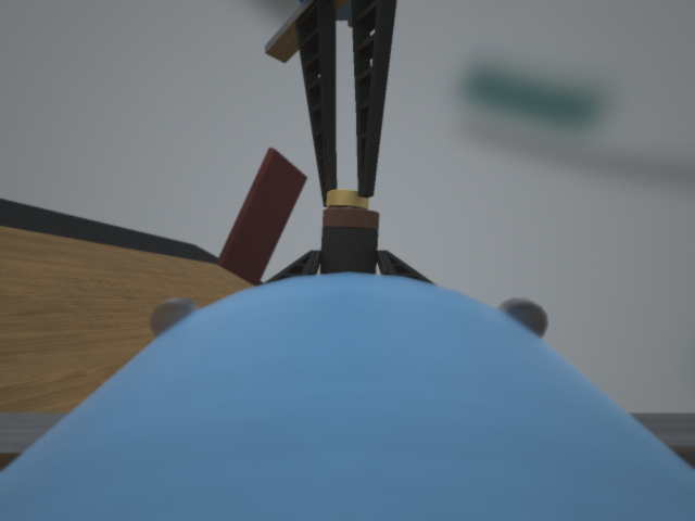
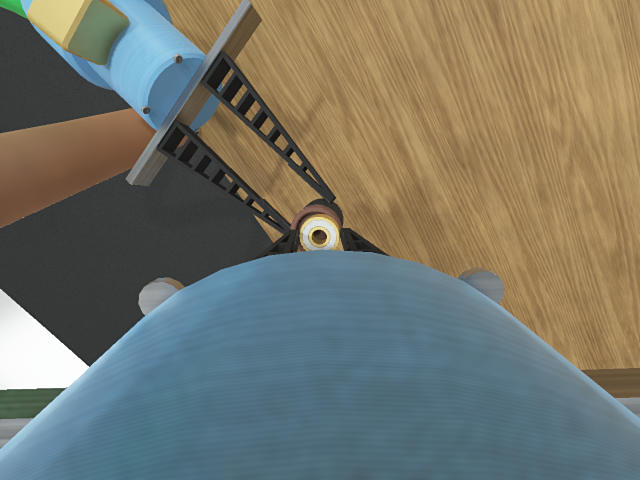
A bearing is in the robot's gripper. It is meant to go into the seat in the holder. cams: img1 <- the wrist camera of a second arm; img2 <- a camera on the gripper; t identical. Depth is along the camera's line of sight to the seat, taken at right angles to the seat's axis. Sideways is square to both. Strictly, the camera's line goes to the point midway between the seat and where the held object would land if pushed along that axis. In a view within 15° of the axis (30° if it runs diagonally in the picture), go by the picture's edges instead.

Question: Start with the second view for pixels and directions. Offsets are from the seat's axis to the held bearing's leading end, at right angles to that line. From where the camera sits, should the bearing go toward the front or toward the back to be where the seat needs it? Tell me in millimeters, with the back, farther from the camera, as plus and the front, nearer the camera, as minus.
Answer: +1.5 mm

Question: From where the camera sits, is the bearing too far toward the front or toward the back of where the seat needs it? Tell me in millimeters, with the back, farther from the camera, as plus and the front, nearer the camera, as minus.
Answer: -1.5 mm
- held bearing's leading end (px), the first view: (347, 208)
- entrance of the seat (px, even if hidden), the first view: (351, 211)
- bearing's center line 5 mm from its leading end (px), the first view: (347, 198)
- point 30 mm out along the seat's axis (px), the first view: (354, 147)
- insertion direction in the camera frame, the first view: [-0.06, 1.00, 0.02]
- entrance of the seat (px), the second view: (315, 232)
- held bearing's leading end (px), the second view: (320, 233)
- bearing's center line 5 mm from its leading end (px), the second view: (319, 235)
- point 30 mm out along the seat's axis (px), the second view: (305, 249)
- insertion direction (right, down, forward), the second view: [0.12, -0.26, 0.96]
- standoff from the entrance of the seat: 1.7 mm
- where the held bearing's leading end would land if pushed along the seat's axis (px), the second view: (321, 232)
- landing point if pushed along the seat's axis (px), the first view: (346, 212)

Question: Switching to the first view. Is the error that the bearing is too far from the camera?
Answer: Yes

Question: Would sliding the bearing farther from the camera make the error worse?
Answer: Yes
